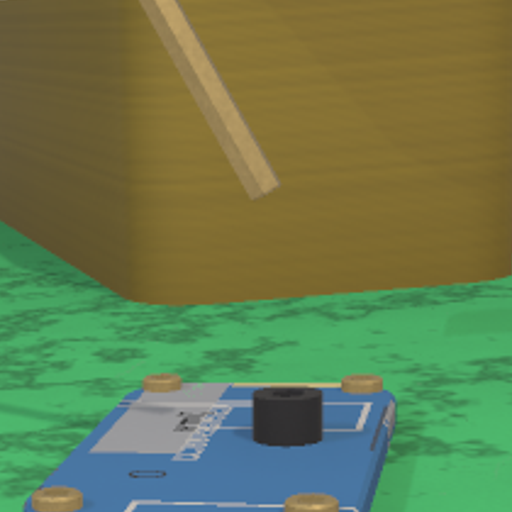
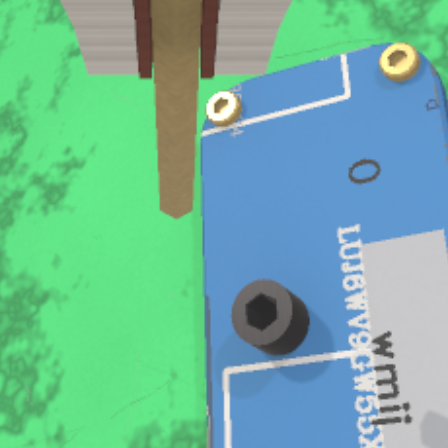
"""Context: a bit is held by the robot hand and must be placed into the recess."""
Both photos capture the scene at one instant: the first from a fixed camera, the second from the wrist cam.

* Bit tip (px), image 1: (267, 193)
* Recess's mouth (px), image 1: (287, 393)
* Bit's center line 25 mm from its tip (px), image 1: (177, 33)
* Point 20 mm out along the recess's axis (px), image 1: (285, 252)
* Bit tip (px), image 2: (176, 202)
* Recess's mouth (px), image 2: (261, 311)
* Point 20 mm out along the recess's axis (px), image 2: (198, 271)
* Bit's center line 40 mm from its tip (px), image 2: (176, 40)
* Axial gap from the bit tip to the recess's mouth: 29.0 mm
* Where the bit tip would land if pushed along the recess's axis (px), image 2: (269, 270)
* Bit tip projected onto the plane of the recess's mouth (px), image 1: (269, 402)
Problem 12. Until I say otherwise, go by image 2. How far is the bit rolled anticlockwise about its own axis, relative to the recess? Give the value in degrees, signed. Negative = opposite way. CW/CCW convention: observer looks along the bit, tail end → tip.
-1
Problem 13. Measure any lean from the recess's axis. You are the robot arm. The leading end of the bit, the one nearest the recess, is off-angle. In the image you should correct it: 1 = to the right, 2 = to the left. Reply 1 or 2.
1
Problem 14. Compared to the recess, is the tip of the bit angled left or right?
Left.
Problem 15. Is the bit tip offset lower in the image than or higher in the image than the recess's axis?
Higher
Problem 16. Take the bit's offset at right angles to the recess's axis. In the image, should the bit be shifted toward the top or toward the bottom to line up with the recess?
Toward the bottom
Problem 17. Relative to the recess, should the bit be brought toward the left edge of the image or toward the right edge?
It should be brought toward the left edge.
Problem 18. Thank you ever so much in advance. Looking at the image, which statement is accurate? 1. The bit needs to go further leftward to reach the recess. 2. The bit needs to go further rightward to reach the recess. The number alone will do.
1
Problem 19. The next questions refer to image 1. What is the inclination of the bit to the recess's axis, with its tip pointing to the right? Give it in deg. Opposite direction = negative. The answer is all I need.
28
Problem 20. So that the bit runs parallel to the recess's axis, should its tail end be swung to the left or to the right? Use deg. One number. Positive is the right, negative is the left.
28
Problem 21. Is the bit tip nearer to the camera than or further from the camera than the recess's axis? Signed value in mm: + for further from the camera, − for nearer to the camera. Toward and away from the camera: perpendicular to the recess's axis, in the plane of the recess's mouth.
-5.7
